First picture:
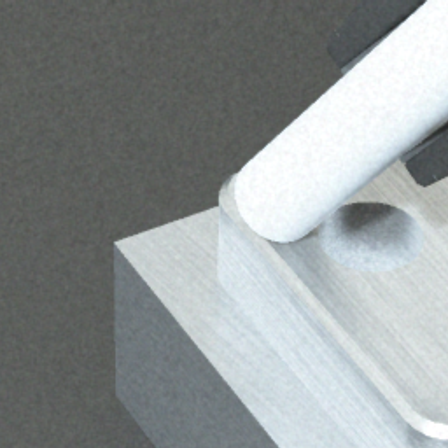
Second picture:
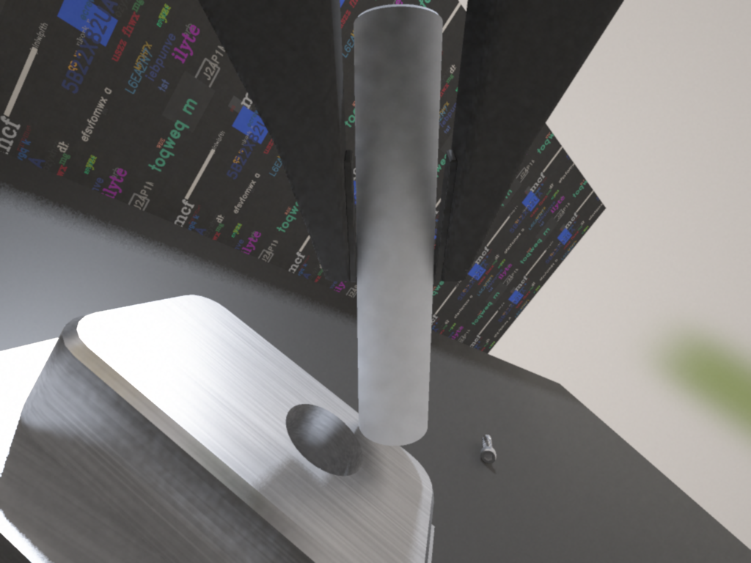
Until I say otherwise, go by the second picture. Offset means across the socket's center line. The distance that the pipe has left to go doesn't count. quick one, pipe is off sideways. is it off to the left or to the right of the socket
to the right
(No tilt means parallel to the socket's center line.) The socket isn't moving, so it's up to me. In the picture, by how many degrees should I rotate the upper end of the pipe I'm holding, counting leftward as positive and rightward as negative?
-31.9°
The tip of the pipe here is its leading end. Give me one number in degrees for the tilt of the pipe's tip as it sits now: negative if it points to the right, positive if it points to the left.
-31.9°
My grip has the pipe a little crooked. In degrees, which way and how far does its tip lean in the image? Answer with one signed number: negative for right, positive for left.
-31.9°
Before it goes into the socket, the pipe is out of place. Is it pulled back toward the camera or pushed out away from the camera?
Pushed out
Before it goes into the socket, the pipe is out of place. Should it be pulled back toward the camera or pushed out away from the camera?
Pulled back
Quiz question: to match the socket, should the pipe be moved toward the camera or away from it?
Toward it
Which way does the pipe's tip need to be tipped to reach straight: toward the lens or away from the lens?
Toward the lens, by 13.6°.
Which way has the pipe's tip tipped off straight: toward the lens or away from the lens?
Away from the lens, by 13.6°.
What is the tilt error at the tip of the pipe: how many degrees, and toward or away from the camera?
13.6° away from the camera
